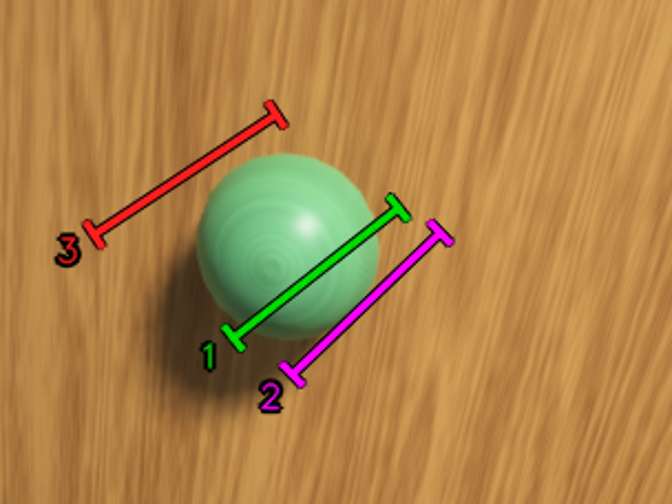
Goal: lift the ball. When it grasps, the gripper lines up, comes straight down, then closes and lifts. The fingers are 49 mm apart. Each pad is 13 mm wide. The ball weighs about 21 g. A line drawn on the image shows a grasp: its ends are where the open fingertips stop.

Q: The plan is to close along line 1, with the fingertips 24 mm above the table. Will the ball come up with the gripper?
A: Yes.
